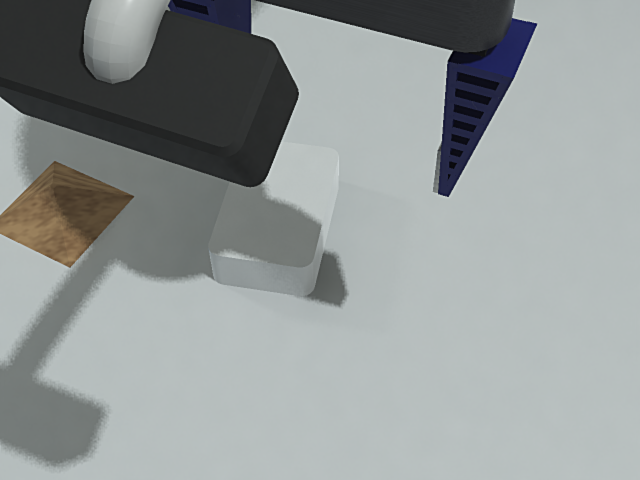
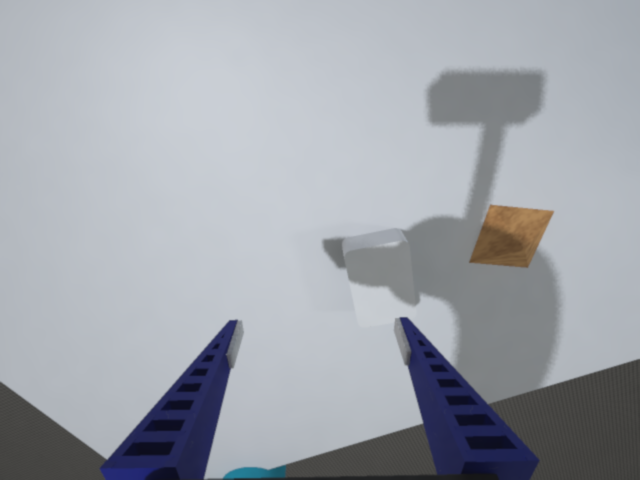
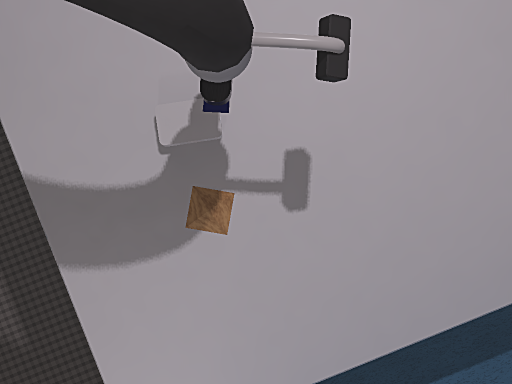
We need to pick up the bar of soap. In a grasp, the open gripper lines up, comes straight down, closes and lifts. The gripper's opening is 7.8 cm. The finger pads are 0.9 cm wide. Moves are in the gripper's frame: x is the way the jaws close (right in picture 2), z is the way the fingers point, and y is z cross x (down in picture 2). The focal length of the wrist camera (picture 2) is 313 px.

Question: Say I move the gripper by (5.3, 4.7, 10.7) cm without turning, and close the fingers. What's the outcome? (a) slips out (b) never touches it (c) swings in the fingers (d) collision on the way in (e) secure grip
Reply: e

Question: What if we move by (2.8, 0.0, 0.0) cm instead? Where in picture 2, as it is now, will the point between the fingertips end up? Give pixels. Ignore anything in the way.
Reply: (372, 324)

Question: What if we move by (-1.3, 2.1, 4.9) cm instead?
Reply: (300, 299)

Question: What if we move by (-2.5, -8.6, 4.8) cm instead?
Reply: (269, 138)

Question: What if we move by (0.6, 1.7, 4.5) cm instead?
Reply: (327, 298)
